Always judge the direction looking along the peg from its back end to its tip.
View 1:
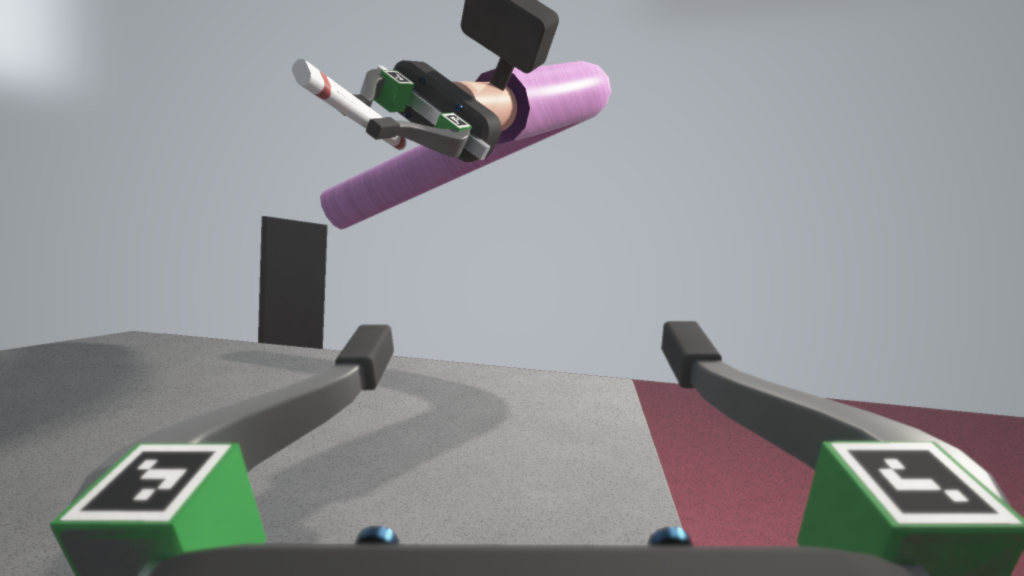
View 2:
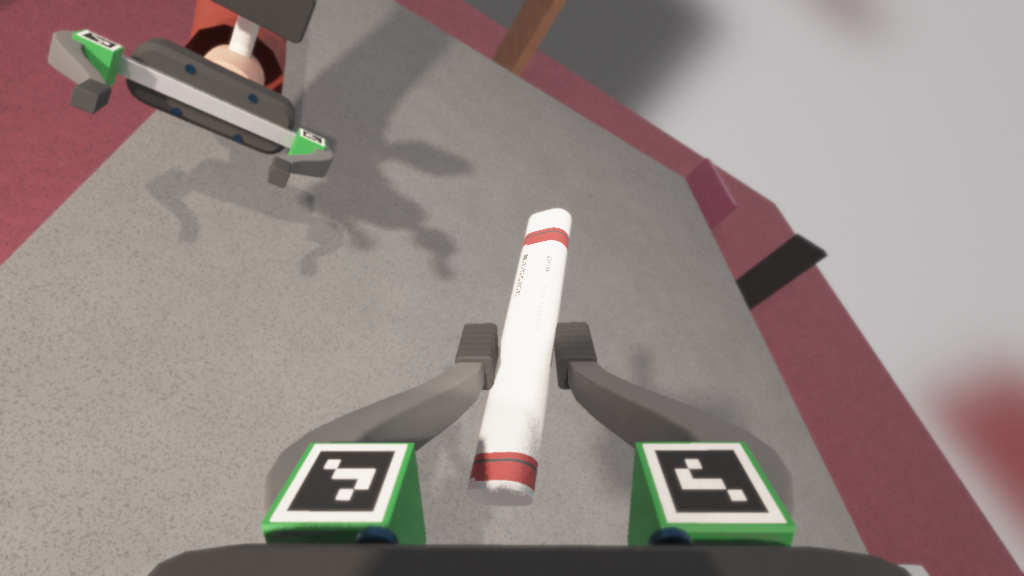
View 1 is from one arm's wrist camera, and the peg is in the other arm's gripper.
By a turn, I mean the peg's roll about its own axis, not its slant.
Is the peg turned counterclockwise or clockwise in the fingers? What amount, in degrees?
23 deg counterclockwise
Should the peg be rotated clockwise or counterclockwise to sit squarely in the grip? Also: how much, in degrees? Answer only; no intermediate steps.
23 deg clockwise
